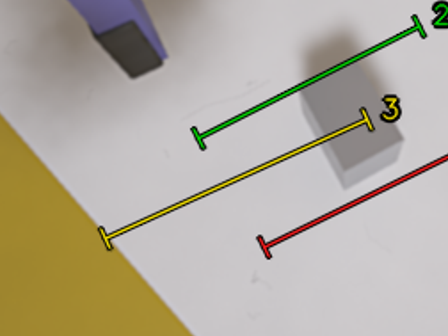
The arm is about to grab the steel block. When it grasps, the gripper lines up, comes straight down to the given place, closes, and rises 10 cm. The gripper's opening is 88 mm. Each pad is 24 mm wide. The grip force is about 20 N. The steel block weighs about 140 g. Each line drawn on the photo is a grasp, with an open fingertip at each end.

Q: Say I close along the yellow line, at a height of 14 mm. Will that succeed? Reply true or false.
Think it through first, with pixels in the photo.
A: Open fingertips: [105, 238] and [367, 119]
Way in: a finger hits the steel block at [390, 139].
Answer: false
